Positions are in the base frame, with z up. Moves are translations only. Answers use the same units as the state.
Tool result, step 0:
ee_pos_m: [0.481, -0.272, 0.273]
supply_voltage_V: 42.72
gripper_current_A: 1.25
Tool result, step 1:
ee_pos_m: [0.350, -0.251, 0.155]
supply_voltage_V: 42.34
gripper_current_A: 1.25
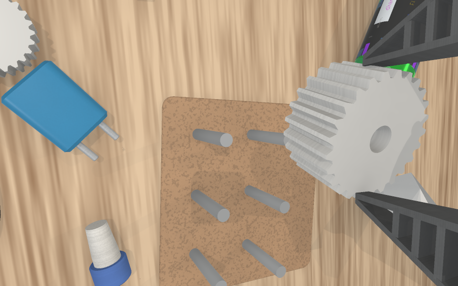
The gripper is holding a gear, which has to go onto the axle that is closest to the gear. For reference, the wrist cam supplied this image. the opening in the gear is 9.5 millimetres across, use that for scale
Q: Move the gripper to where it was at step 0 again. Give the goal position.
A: [0.481, -0.272, 0.273]
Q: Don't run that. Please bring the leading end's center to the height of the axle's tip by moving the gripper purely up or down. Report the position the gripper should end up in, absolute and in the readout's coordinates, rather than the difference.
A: [0.350, -0.251, 0.071]
